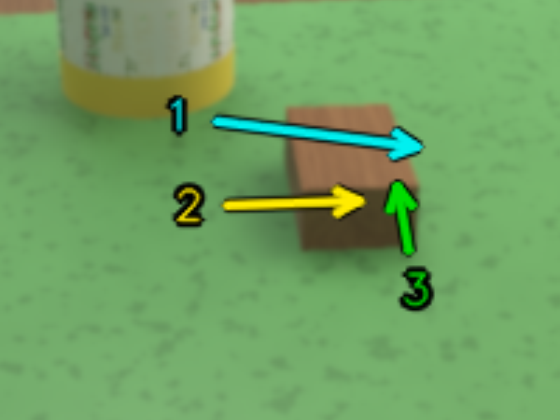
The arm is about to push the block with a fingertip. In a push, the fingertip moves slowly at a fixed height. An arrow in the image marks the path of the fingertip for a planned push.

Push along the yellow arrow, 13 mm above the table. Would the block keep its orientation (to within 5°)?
No

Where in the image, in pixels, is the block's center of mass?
(347, 173)

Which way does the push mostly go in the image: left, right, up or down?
right

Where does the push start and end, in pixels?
From (227, 205) to (359, 200)
